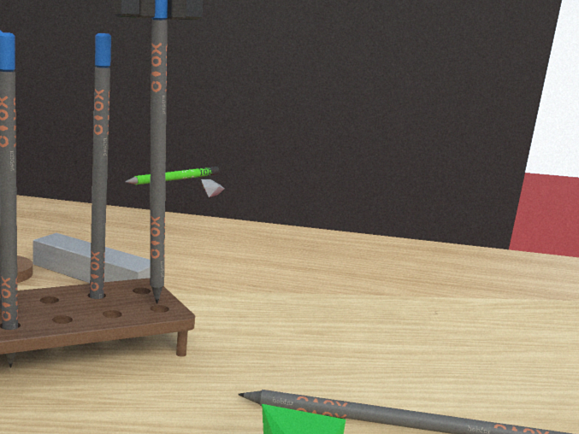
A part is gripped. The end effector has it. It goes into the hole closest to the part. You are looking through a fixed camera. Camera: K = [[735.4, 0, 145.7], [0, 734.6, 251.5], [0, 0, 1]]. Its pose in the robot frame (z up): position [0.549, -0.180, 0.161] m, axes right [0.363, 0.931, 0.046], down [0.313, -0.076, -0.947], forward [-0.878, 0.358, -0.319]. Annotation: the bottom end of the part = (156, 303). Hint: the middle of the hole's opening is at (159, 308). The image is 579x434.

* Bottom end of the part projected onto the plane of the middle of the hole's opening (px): (156, 305)
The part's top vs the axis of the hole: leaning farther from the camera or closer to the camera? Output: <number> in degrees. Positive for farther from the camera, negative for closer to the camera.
-1
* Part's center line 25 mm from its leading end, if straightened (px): (159, 255)
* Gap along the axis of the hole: 1 mm
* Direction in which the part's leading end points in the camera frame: [0.00, 0.94, 0.33]
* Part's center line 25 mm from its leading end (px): (157, 255)
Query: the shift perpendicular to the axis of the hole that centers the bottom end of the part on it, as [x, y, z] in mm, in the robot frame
[4.4, -0.3, 0.0]
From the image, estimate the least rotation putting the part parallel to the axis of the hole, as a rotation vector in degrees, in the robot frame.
[-3, 0, 0]
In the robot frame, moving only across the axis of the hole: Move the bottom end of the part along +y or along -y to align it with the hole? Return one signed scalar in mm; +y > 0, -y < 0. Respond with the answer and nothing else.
0
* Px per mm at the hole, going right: 2.1
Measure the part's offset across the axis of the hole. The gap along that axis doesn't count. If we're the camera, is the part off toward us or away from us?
away from us
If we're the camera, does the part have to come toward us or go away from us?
toward us
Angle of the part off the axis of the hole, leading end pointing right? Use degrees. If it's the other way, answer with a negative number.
+2
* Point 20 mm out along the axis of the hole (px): (161, 270)
